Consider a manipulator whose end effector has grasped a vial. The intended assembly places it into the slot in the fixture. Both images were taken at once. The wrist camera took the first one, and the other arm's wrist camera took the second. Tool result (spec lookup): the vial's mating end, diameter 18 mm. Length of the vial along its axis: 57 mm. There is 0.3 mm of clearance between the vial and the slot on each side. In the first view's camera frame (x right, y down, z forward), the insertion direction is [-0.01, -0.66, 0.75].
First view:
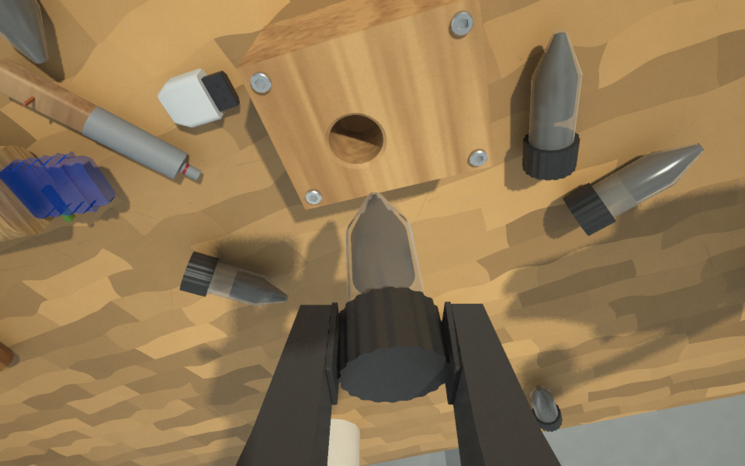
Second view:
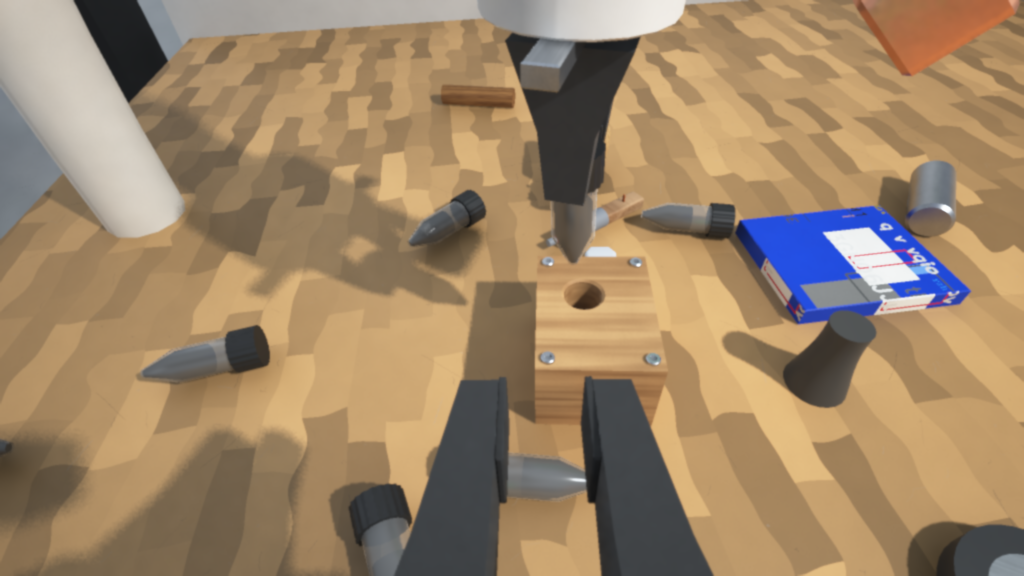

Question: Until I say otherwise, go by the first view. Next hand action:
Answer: Tilt the vial's tail end 3 degrees left, pivoting on its tip. Shift the vial 5.9 mm left and 4.8 mm towards the camera. Then push it straight in.
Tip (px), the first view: (374, 197)
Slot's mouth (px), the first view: (355, 142)
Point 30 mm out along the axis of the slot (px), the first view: (354, 194)
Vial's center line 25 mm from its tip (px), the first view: (381, 258)
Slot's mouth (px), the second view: (583, 293)
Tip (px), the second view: (572, 261)
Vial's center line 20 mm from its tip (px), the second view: (573, 226)
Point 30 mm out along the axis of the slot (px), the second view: (587, 245)
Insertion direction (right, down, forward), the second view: [0.02, 0.70, 0.71]
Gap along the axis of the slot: 24.9 mm
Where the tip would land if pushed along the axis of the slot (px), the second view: (570, 300)
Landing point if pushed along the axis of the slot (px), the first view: (373, 154)
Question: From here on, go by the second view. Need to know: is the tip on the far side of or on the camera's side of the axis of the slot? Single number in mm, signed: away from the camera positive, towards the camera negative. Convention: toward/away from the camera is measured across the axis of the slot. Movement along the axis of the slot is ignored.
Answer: -4.9
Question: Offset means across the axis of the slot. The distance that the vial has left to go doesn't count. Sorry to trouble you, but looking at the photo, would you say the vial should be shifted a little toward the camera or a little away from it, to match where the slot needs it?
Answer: away
